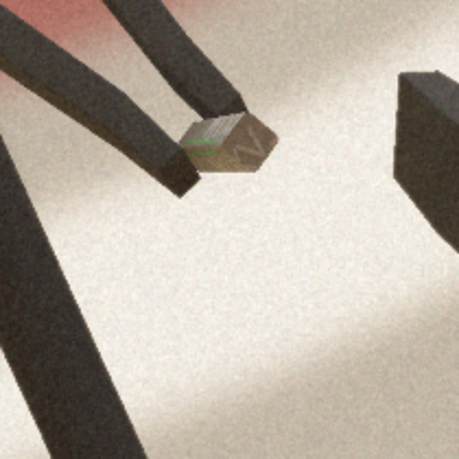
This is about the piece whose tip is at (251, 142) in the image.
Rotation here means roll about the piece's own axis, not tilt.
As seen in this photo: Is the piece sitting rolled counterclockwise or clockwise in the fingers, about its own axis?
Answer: Counterclockwise
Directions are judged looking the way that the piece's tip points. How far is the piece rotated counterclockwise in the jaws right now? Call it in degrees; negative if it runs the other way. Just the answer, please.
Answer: -9
